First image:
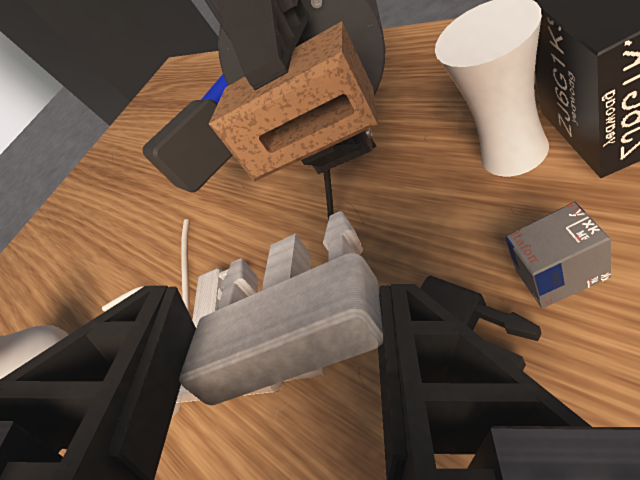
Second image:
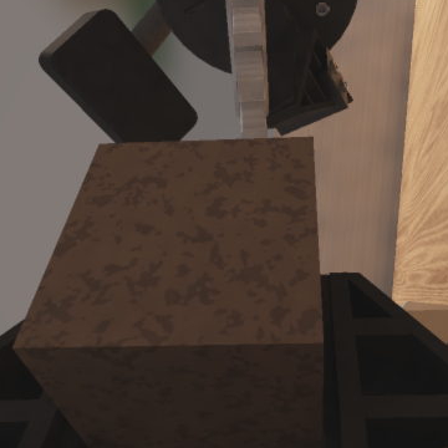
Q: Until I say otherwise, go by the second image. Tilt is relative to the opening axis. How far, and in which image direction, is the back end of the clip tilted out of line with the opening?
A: 5° to the left

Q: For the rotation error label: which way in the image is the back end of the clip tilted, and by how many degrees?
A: Left, 5°

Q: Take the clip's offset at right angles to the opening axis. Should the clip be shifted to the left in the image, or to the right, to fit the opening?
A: It should be shifted to the right.

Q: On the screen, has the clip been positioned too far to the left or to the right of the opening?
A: It has been positioned too far to the left.

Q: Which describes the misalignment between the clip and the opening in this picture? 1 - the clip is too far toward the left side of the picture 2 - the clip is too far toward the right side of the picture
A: 1

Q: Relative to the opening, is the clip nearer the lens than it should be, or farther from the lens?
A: Farther

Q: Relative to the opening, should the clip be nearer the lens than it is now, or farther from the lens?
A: Nearer

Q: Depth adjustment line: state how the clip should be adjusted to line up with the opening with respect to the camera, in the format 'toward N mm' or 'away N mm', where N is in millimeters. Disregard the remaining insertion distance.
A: toward 1.8 mm

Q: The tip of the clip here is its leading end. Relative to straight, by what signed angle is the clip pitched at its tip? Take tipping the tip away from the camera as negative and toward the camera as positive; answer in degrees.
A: +5°
